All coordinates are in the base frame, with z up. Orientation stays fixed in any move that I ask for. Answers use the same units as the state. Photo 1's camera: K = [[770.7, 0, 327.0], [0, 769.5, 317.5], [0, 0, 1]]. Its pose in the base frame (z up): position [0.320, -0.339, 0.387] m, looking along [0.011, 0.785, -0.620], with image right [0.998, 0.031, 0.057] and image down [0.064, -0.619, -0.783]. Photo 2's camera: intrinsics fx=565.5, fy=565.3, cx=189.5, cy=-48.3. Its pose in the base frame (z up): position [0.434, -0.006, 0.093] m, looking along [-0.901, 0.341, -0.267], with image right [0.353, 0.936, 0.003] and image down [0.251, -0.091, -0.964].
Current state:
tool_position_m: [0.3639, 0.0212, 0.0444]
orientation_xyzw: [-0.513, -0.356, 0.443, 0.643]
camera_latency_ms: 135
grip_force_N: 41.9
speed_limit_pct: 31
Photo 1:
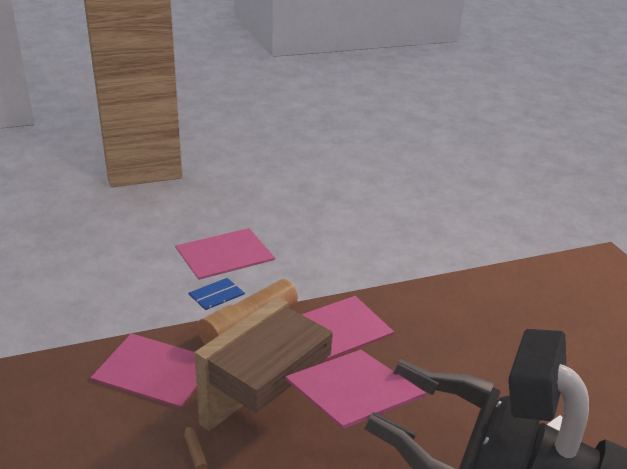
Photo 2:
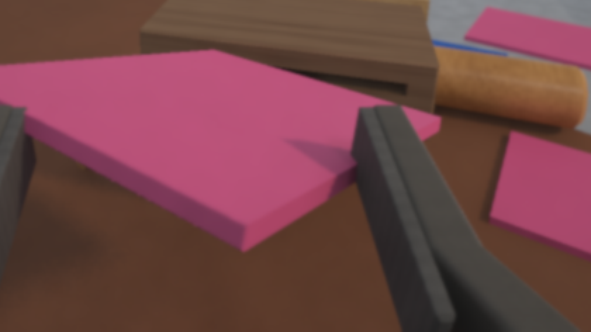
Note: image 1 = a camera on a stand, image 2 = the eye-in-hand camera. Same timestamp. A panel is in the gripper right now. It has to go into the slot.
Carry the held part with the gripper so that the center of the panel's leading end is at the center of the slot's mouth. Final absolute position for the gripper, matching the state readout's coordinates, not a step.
[0.3468, 0.0258, 0.0380]
